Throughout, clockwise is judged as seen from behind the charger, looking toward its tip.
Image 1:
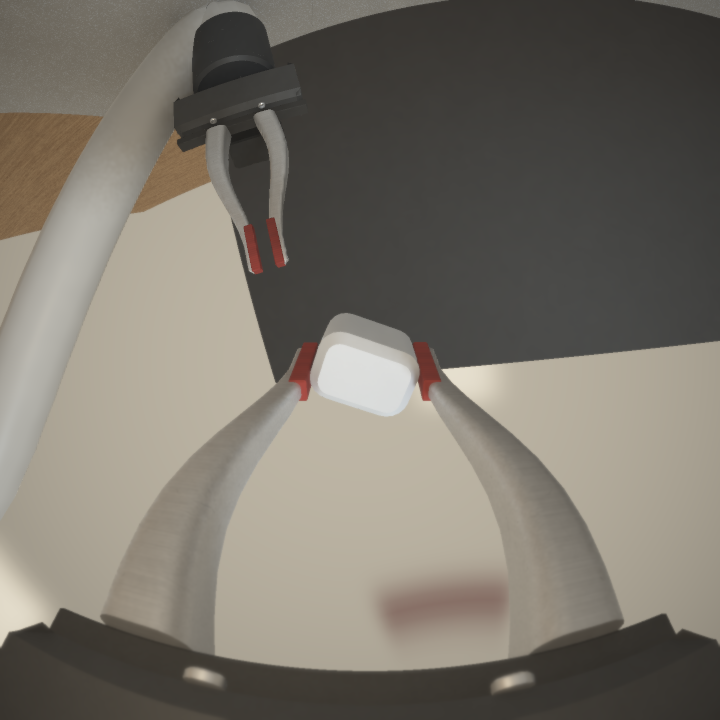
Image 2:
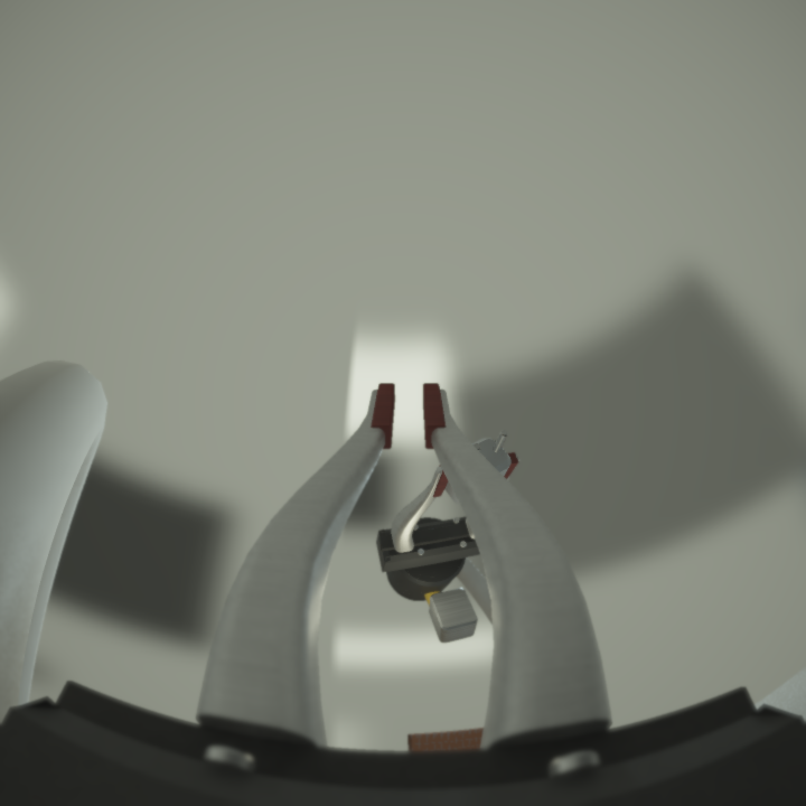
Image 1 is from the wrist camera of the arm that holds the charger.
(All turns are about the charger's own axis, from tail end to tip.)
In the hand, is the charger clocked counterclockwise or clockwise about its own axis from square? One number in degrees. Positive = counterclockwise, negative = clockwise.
-19

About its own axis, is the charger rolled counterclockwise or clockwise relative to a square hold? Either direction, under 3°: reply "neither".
Clockwise
